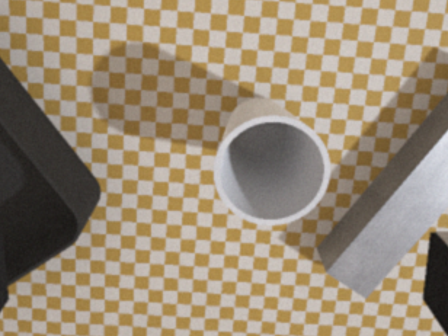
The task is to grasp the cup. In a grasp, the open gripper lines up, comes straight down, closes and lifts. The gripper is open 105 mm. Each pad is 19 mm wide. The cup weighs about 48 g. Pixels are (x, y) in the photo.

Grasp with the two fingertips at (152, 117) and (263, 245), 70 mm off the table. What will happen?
A finger catches its edge, and pushes it aside.
